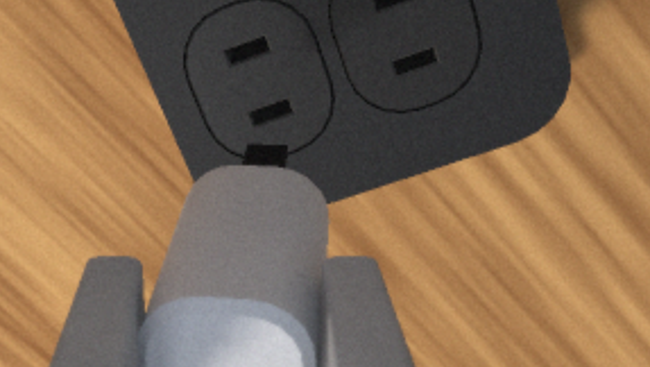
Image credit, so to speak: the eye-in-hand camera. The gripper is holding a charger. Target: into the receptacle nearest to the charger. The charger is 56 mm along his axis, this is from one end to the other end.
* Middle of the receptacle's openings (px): [259, 82]
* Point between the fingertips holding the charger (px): [232, 324]
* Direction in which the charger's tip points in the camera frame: [0.12, -0.54, 0.84]
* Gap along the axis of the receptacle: 37 mm
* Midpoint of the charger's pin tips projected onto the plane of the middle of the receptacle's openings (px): [265, 97]
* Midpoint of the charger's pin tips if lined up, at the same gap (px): [259, 168]

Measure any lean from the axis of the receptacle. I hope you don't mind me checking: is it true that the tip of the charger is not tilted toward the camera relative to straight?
Yes

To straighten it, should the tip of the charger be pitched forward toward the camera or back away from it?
The tip should be pitched forward toward the camera.

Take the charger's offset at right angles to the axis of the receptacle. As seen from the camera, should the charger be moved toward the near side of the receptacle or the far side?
near

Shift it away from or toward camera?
Toward

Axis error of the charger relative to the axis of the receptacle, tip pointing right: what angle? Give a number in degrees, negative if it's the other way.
+5

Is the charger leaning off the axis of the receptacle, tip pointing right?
Yes

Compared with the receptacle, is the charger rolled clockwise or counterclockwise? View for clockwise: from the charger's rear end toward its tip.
Clockwise

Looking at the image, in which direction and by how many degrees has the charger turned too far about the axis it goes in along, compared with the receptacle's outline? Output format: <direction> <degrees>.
clockwise 21
